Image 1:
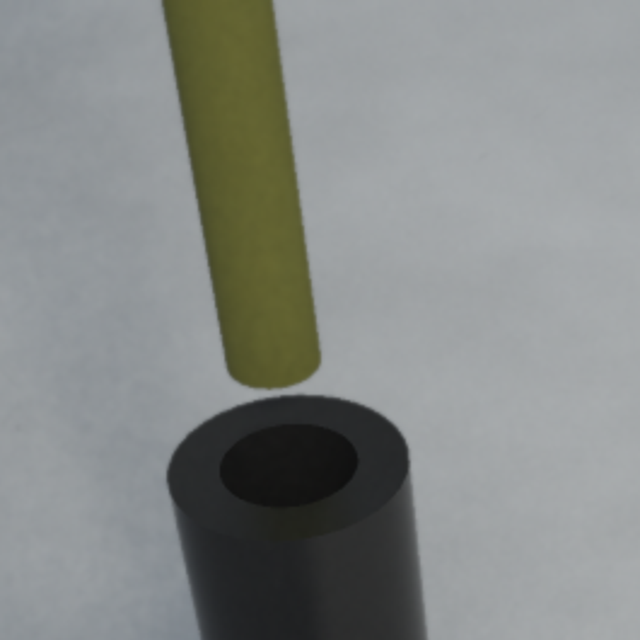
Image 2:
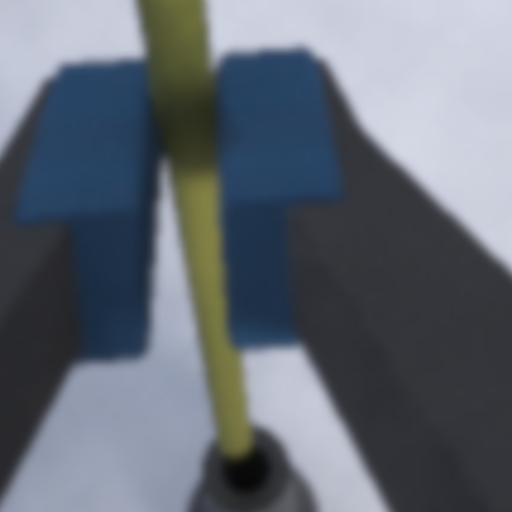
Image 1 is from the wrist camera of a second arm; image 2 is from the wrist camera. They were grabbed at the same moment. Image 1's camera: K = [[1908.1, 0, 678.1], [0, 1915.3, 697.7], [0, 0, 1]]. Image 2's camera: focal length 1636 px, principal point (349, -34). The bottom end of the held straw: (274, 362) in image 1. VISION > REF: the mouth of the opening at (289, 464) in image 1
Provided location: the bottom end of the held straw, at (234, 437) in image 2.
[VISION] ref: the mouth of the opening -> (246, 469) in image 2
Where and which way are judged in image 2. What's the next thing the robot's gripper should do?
Shift the held straw 2 mm to the right and 4 mm toward the bottom of the picture. Then guide it straight in.
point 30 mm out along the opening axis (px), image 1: (217, 10)
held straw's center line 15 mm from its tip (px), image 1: (240, 146)
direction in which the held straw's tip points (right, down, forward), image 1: [-0.02, 0.72, 0.70]
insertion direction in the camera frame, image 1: [-0.02, 0.72, 0.70]
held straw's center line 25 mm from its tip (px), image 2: (228, 400)
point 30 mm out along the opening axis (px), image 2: (240, 427)
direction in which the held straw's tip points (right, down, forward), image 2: [-0.03, 0.48, 0.87]
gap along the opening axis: 5 mm
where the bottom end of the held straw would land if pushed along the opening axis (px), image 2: (235, 444)
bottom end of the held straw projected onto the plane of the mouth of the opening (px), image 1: (283, 422)
